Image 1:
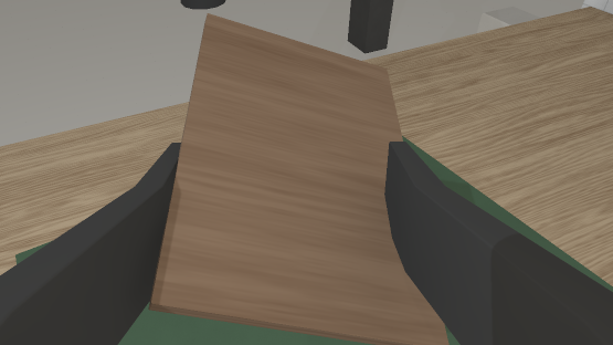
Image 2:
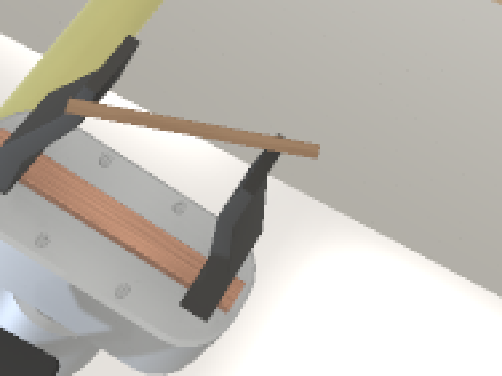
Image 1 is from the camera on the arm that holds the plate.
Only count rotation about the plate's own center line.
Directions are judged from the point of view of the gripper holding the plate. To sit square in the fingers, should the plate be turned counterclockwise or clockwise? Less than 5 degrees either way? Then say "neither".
Counterclockwise
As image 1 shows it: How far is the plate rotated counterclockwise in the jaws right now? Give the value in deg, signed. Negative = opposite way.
-21
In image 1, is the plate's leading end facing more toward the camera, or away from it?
Away
